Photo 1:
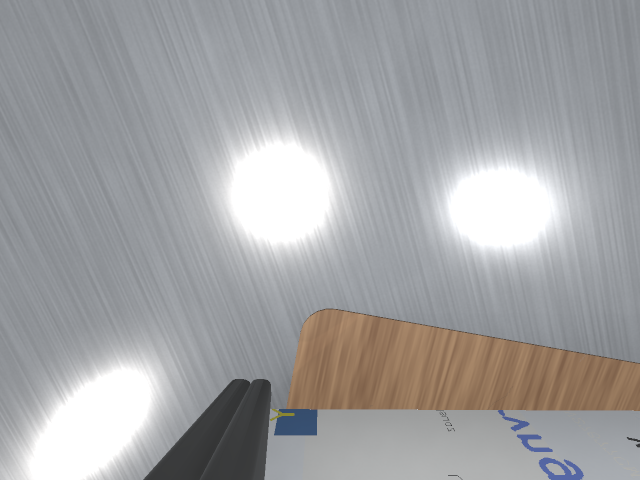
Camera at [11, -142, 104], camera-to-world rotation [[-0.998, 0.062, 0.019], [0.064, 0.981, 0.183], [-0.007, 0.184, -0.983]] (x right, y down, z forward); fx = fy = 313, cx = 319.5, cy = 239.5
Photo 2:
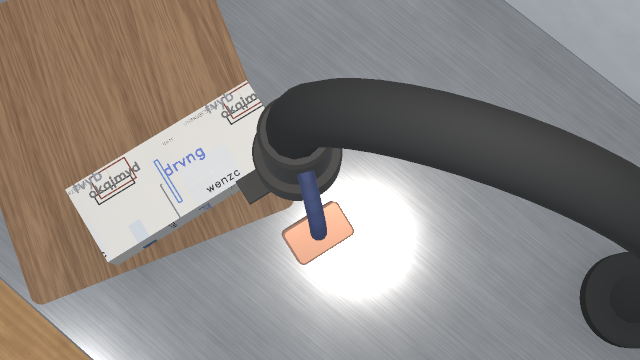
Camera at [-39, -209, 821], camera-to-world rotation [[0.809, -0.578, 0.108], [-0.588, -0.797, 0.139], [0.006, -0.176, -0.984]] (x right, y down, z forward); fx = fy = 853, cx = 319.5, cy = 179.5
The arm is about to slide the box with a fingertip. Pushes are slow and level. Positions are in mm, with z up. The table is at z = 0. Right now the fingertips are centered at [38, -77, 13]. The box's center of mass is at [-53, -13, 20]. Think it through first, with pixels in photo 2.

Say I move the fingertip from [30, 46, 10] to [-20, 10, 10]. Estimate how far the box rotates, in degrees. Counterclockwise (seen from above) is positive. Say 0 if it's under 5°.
Center of mass: [181, 173]
Path: [219, 79] to [198, 136]
The line of the push goes through the center of mass.
The fingertip meets that side 51° from head-on, so it slides along it, and the force ends up left of the center of mass.
That turns it clockwise.
Answer: -10
